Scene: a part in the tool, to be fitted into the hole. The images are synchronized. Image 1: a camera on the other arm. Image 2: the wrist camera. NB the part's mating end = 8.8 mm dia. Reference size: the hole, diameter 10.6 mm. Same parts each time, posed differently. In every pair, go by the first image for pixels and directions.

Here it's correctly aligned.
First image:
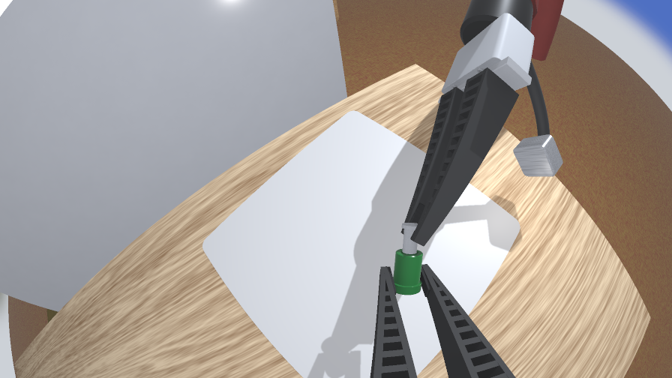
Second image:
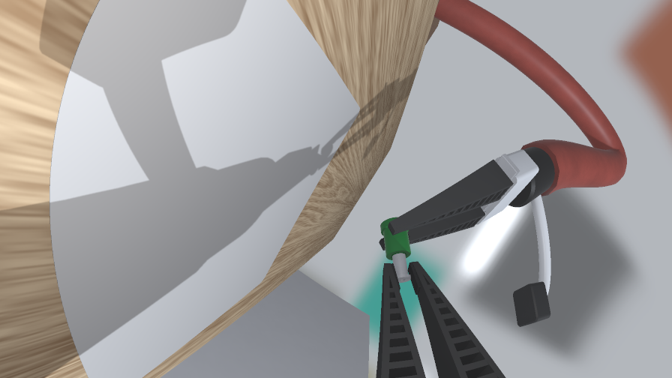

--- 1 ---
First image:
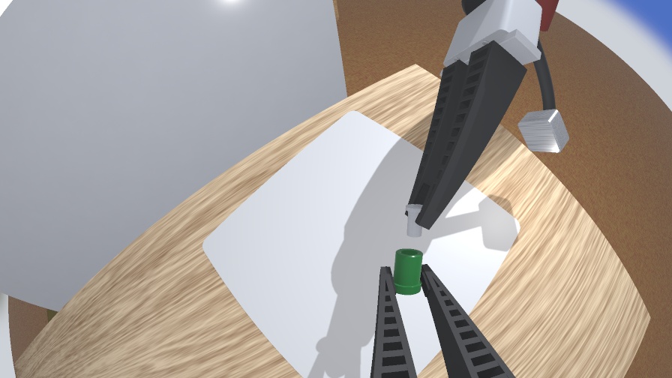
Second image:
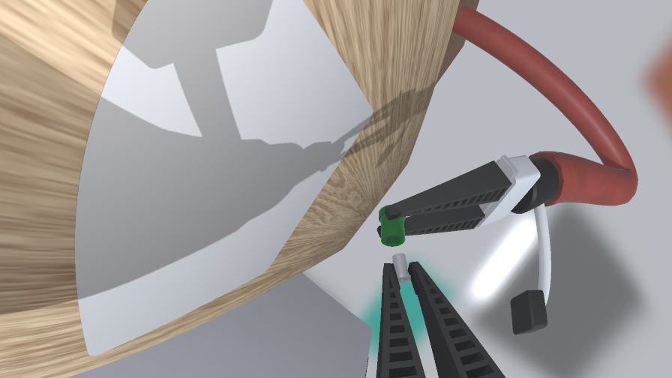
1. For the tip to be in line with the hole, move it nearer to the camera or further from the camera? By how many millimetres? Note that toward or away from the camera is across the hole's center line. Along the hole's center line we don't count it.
Further, 3 mm

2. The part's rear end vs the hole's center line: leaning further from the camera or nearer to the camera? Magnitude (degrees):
Nearer, 7 deg

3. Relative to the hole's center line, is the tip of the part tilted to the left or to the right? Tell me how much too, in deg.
0 deg
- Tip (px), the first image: (414, 234)
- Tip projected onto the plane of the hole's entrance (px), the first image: (412, 253)
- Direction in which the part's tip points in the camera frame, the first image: [0.01, 0.99, 0.16]

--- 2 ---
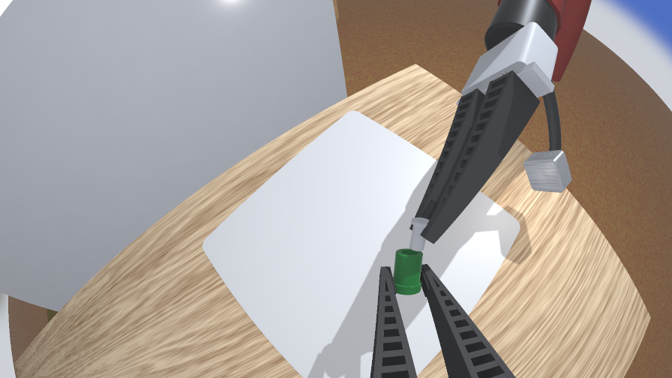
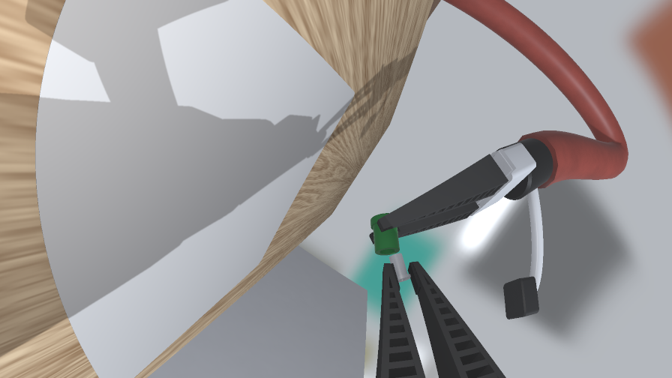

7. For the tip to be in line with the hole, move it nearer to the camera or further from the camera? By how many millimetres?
Further, 3 mm

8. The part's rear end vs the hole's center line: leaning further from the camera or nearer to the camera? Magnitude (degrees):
Nearer, 8 deg

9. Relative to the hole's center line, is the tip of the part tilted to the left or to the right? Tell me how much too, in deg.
Left, 6 deg
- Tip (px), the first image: (416, 248)
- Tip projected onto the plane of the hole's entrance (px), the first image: (415, 254)
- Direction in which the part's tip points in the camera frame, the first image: [-0.08, 0.97, 0.21]
